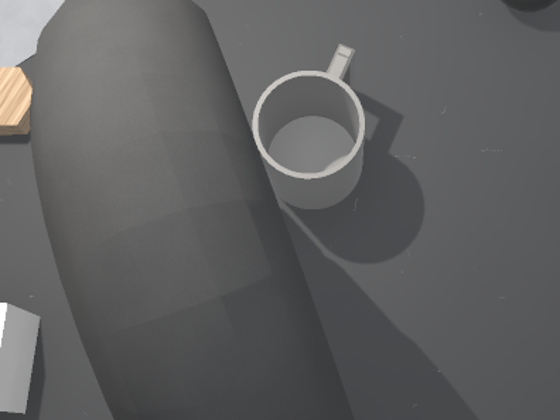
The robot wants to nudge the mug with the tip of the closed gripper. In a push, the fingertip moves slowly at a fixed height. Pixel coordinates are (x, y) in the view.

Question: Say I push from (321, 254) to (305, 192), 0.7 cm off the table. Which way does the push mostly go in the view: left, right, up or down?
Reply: up

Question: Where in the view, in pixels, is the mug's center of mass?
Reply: (314, 138)

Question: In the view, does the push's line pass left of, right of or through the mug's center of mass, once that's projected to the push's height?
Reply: Left of it

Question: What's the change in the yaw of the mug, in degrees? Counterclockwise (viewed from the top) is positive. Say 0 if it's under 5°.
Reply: -7
